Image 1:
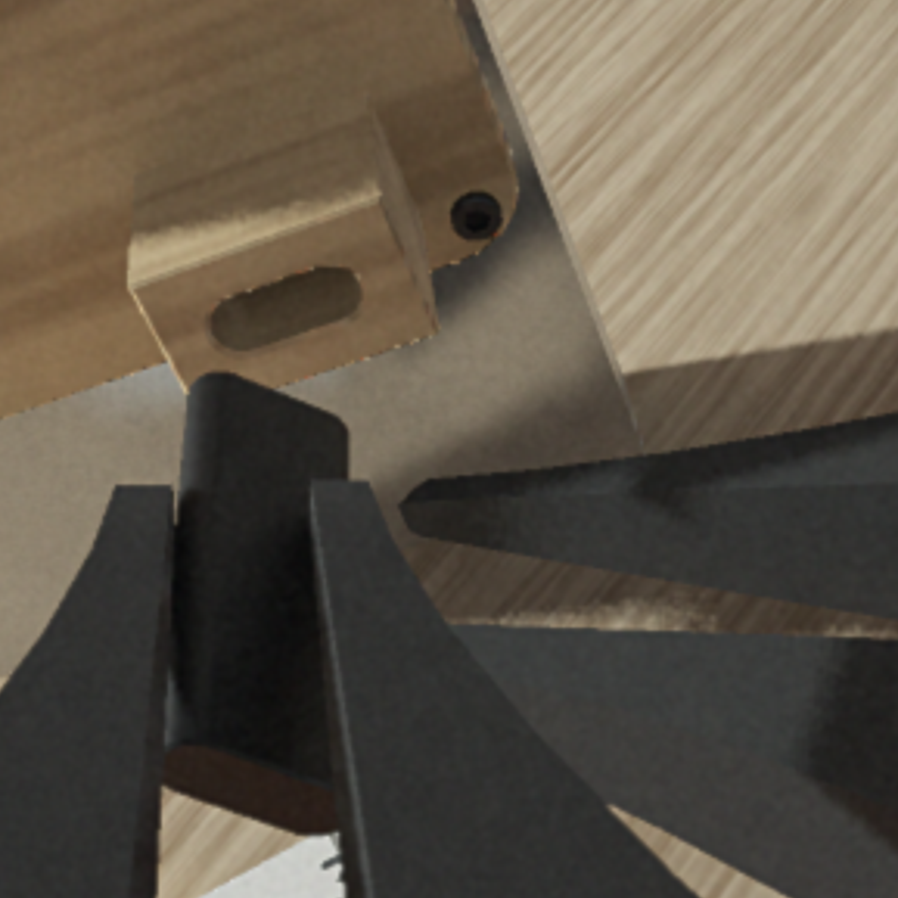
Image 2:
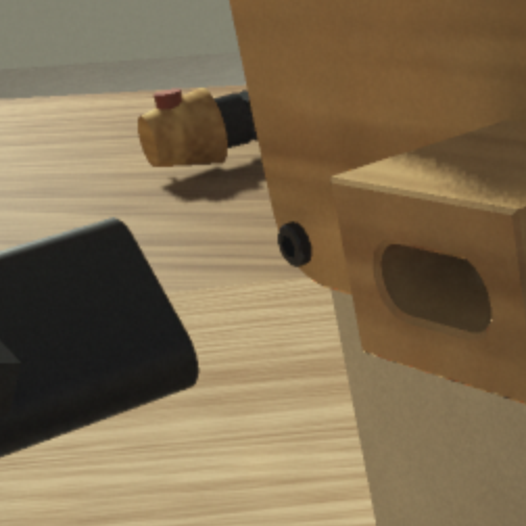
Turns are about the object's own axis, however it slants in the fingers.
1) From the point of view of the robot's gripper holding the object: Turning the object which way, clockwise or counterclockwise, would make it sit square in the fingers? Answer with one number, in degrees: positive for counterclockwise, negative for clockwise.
27
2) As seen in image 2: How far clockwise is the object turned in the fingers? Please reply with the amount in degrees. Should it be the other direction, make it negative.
27
